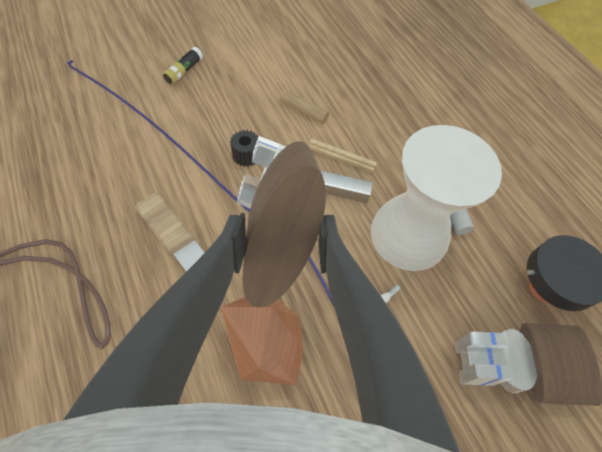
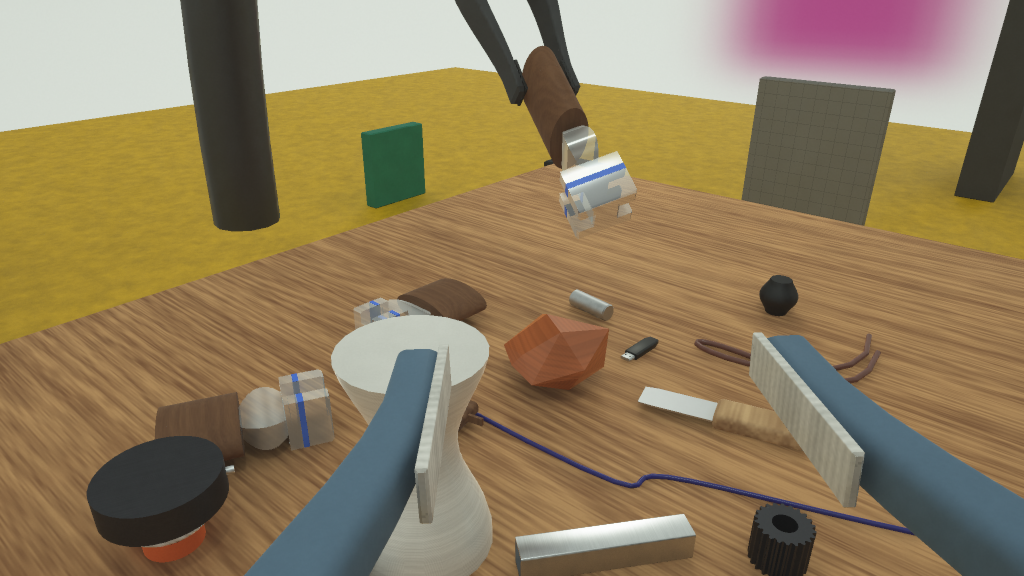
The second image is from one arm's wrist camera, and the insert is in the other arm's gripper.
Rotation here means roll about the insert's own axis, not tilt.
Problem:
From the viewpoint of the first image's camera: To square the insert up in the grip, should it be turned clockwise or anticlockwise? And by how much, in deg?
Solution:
anticlockwise, 22°

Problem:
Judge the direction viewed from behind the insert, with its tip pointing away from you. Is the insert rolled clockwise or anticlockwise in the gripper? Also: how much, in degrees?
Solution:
clockwise, 22°
